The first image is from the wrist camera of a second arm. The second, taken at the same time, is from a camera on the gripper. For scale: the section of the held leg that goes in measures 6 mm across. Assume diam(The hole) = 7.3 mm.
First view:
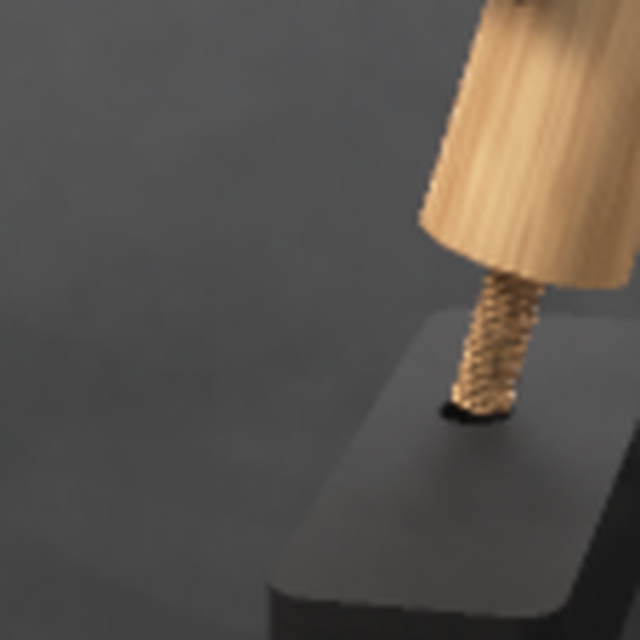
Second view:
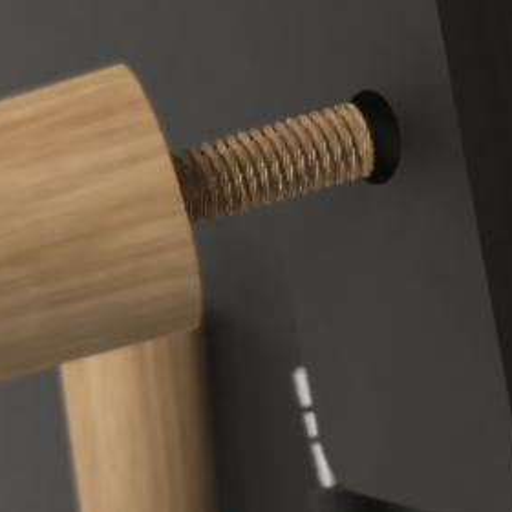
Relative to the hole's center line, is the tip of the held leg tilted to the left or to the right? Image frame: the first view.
Left
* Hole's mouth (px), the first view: [475, 411]
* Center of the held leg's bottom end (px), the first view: [479, 403]
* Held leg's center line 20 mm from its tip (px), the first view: [536, 209]
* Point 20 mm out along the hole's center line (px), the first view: [477, 213]
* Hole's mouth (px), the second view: [371, 137]
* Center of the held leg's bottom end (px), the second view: [357, 138]
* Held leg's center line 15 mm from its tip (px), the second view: [169, 192]
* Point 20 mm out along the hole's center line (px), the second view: [131, 179]
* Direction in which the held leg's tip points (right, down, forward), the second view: [0.96, -0.28, 0.03]
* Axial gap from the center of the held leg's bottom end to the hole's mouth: 0.9 mm
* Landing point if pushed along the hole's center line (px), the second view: [367, 137]
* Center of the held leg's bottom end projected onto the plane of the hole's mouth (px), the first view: [479, 411]
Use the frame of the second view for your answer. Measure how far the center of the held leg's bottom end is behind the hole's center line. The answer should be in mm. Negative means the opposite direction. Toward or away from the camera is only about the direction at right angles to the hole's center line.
0.4
